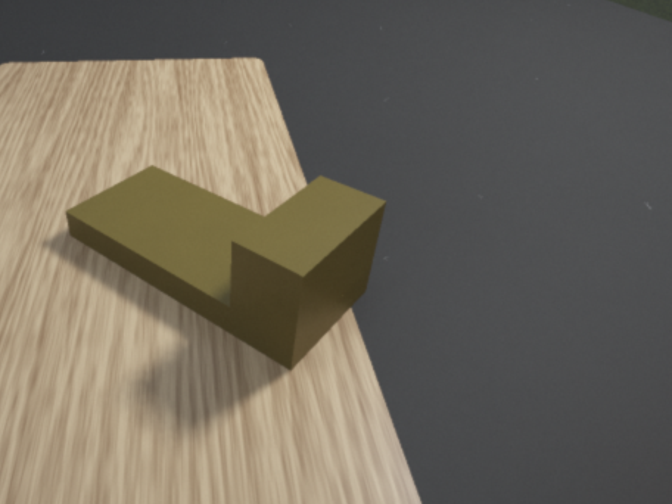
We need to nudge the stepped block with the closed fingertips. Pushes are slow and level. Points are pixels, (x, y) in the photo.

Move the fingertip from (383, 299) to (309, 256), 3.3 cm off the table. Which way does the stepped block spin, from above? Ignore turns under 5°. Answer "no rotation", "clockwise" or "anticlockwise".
no rotation
